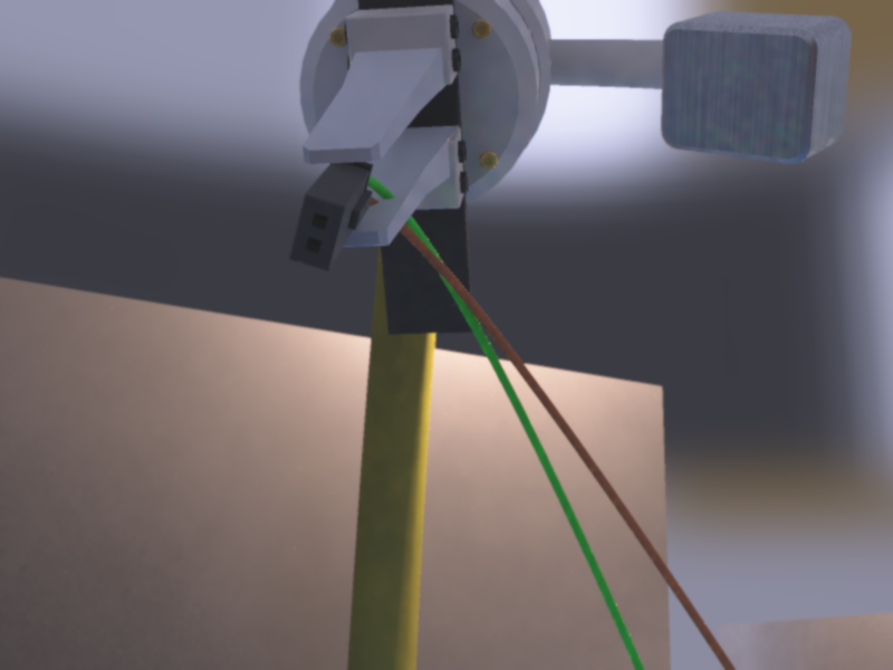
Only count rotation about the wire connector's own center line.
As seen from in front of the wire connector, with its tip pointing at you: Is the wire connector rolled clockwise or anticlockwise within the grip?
Clockwise
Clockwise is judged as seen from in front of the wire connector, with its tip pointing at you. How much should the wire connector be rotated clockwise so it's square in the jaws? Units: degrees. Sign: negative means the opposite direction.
-20
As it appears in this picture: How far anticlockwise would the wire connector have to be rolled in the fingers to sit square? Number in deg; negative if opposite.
20
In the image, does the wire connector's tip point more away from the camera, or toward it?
Toward
